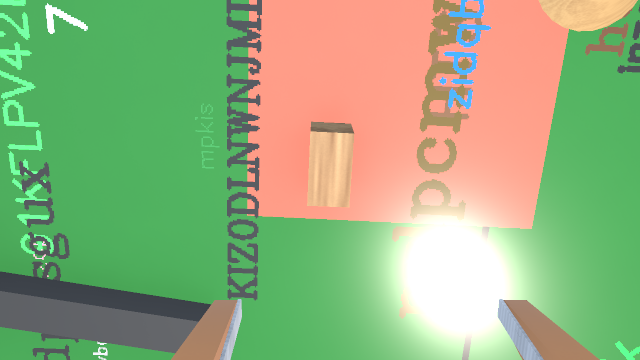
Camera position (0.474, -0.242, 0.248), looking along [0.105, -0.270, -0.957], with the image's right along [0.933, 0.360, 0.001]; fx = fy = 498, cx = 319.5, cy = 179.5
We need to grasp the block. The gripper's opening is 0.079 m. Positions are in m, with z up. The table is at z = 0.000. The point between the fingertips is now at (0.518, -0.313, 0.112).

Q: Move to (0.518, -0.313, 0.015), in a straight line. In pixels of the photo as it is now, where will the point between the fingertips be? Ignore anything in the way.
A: (350, 202)

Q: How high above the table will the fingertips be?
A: 0.015 m

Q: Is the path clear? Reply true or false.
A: true

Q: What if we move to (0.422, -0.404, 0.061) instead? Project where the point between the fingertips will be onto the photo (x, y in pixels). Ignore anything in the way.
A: (74, 346)

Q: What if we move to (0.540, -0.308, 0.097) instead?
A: (430, 290)
